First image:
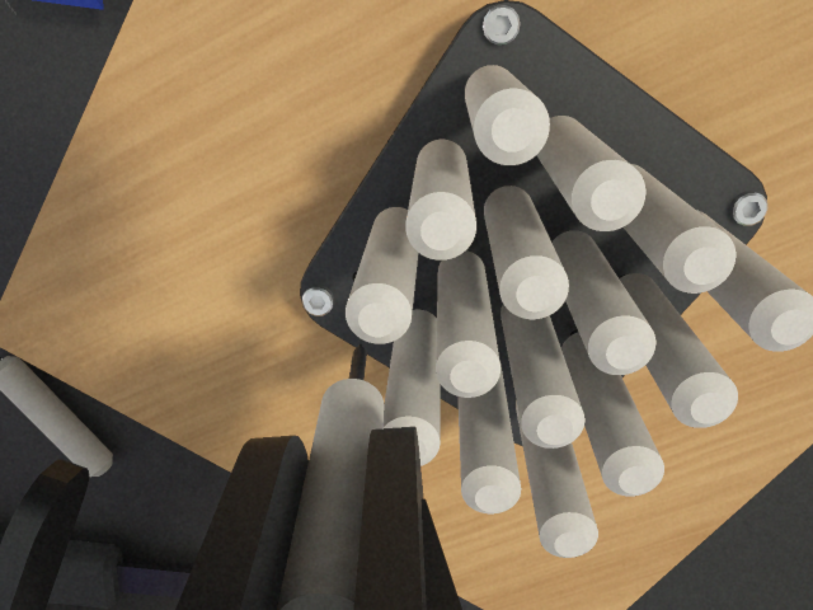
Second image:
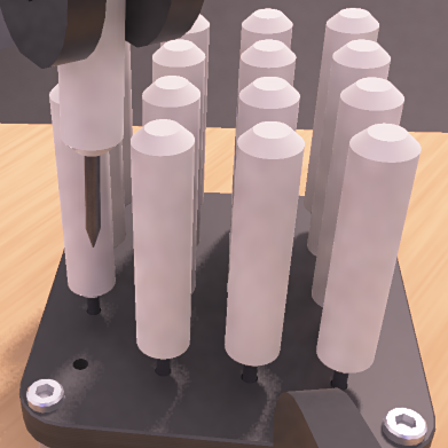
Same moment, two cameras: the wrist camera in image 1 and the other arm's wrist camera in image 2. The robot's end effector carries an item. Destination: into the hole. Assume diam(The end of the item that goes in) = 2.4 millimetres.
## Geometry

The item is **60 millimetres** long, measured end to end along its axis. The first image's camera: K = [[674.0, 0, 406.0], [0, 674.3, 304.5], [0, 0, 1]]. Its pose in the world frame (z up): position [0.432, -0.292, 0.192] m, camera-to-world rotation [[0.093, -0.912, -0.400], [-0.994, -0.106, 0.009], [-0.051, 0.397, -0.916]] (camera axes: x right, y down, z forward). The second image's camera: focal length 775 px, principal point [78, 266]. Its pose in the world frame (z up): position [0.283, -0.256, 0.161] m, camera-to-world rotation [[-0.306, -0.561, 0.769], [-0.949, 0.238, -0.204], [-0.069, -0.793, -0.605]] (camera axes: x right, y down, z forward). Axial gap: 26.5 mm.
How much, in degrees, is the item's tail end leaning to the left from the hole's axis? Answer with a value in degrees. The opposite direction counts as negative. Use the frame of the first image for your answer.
-3

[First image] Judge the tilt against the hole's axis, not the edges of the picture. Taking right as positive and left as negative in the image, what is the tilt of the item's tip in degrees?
-3°

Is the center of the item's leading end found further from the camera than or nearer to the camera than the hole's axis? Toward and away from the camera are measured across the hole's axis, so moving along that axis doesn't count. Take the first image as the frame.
further

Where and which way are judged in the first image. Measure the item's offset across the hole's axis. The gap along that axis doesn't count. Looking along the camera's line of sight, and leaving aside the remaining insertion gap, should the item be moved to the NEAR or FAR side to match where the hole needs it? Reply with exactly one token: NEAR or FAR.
NEAR

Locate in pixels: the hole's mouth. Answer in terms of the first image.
[359, 277]

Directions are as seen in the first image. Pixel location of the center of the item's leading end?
[361, 344]

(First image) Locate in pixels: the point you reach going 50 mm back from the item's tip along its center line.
[331, 564]

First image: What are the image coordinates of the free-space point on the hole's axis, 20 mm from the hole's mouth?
[346, 317]

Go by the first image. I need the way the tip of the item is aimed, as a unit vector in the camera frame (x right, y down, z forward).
[0.00, -0.40, 0.92]

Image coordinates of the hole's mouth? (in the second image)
[80, 364]

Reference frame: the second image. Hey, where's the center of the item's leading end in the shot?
[93, 246]

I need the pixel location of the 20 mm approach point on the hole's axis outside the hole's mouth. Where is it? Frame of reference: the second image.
[72, 277]

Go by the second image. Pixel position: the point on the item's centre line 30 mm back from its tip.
[91, 66]

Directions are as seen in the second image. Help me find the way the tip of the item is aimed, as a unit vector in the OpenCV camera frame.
[0.02, 0.81, 0.59]

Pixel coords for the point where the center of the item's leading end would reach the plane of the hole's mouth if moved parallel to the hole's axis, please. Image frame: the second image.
[101, 365]

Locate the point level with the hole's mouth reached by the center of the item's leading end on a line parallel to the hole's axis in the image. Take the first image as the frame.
[375, 287]

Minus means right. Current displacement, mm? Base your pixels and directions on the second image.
-3.8 mm

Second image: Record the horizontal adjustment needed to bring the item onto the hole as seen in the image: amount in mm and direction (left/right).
3.8 mm left

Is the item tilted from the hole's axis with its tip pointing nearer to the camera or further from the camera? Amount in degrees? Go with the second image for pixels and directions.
nearer, 1°

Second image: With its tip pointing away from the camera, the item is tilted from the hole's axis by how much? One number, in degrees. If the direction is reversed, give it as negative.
-1
